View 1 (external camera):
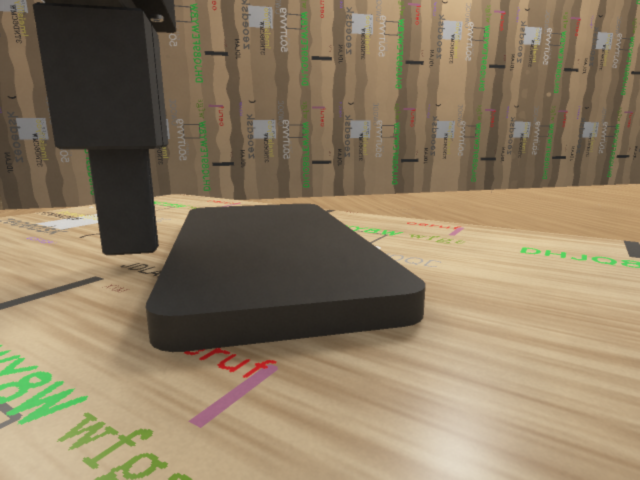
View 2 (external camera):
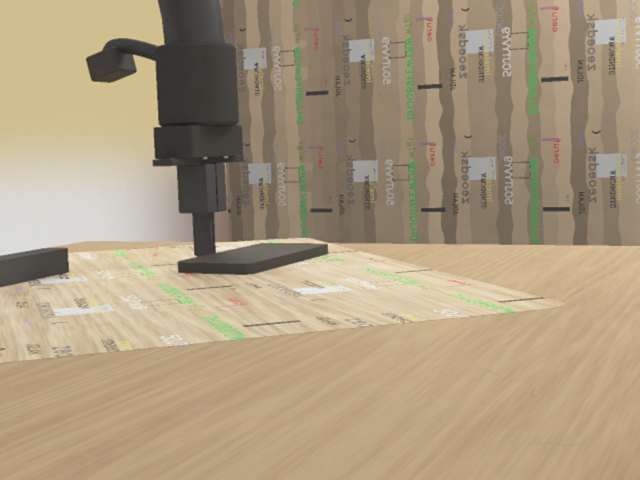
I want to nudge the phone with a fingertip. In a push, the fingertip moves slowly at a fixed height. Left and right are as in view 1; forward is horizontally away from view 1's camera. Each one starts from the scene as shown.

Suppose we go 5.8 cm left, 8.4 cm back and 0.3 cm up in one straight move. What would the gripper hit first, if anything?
Nothing

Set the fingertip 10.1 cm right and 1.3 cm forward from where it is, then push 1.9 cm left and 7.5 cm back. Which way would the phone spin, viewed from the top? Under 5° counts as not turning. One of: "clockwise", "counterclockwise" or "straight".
clockwise

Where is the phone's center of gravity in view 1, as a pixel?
[268, 244]

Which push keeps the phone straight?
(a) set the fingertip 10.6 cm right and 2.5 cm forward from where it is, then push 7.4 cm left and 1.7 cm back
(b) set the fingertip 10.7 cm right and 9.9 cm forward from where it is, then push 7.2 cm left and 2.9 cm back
(a)

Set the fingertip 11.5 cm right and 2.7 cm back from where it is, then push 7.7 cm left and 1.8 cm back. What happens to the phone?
It slides, and turns clockwise by about 40° (seen from above).

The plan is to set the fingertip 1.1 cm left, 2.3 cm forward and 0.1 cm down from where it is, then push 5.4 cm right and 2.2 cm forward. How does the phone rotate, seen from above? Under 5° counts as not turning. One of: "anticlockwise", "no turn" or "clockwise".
clockwise

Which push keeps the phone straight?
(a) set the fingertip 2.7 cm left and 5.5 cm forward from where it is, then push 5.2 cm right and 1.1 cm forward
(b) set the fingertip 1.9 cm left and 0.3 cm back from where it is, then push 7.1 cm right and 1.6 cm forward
(b)

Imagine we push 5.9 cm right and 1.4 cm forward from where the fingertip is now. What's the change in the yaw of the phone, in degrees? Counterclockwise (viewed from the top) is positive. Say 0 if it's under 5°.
0

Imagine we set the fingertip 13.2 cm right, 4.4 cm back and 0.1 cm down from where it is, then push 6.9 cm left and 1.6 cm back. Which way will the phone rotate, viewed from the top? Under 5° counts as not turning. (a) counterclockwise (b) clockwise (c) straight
b

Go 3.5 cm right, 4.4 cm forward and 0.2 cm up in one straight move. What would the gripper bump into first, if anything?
The phone

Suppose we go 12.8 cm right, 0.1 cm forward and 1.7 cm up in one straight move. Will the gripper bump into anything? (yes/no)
yes
